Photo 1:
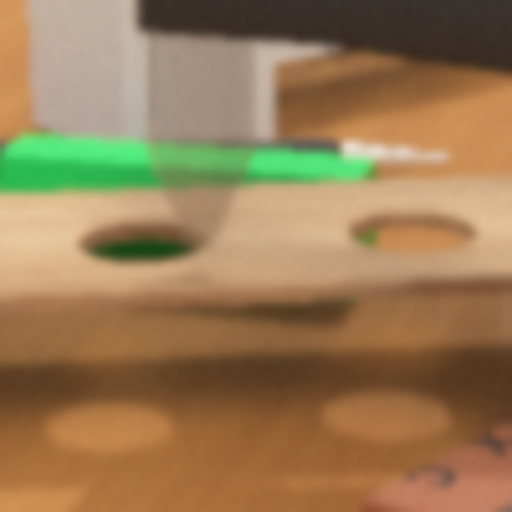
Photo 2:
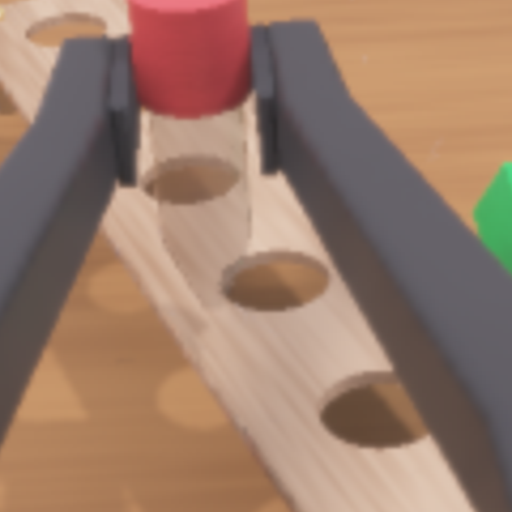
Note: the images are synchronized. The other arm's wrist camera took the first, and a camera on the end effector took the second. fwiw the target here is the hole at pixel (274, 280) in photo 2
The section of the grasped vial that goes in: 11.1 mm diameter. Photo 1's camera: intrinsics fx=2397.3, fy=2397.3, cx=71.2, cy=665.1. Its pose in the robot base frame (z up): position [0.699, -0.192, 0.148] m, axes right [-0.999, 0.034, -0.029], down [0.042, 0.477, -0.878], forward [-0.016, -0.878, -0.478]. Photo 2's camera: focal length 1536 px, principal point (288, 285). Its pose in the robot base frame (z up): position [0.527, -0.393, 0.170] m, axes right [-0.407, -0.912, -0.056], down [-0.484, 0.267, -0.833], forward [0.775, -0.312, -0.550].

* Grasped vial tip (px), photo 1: (201, 243)
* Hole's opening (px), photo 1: (141, 242)
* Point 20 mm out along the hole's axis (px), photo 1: (138, 67)
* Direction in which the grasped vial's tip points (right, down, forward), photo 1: [0.03, 0.88, 0.47]
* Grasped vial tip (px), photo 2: (212, 303)
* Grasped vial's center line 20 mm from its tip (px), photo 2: (200, 163)
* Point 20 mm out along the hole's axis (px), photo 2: (264, 146)
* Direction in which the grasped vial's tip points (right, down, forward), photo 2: [0.04, 0.84, 0.55]
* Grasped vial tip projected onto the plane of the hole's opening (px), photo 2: (214, 325)
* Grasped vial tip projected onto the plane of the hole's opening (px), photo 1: (201, 272)
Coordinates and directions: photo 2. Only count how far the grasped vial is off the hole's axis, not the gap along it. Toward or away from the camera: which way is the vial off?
Toward the camera
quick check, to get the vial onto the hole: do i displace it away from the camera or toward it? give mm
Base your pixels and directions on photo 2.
away from the camera, 9 mm
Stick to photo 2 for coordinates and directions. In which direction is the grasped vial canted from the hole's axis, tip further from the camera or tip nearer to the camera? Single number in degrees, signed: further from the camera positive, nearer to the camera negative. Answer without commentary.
-0.2
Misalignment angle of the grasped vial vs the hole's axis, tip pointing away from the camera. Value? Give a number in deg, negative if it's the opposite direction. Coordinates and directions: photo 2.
-0.2
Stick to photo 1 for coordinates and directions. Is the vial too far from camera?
No
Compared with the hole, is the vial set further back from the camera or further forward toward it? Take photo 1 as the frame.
Further forward
